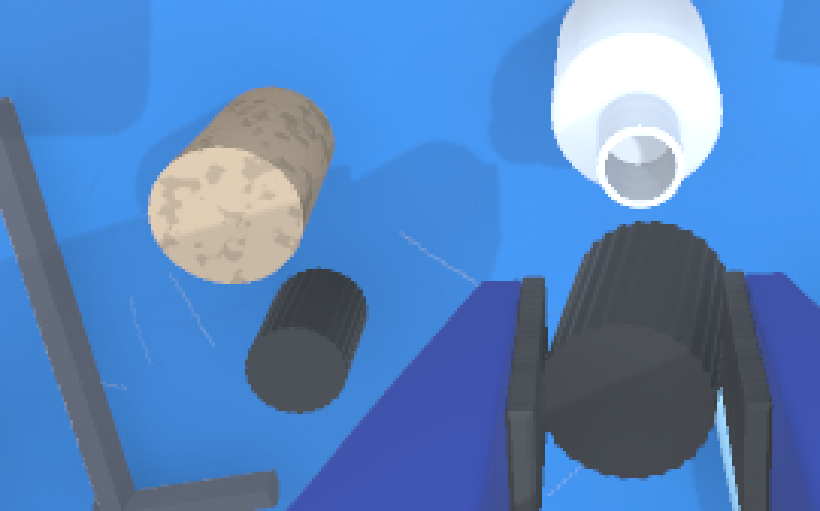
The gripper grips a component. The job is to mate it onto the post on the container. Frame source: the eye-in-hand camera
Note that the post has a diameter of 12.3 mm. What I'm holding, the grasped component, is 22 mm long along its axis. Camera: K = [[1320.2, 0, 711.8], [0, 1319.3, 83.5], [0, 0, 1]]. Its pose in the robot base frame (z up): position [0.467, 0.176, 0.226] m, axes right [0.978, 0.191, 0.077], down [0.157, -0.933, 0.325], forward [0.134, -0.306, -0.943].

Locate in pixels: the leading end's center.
(653, 290)
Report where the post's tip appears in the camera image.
(640, 168)
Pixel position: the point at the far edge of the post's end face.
(643, 208)
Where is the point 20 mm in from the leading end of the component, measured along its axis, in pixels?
(628, 391)
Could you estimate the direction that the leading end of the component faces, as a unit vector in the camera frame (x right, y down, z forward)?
[0.08, -0.34, 0.94]
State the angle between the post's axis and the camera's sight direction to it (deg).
23°
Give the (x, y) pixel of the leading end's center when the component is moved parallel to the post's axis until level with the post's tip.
(643, 156)
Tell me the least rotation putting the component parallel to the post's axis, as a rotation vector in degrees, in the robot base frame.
[-2, 9, 0]
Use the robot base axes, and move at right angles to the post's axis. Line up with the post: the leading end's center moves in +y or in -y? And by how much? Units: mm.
-y, 1.7 mm
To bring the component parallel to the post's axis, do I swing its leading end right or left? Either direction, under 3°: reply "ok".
Left
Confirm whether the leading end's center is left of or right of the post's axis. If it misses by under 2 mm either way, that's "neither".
neither
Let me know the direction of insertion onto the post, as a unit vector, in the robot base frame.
[0.00, 0.00, -1.00]
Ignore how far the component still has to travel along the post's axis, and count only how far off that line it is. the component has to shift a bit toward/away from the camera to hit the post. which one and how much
away, 1.7 mm
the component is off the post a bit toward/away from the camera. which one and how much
toward, 1.7 mm
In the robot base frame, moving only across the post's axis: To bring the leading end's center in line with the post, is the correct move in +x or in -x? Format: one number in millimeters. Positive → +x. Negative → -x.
0.0
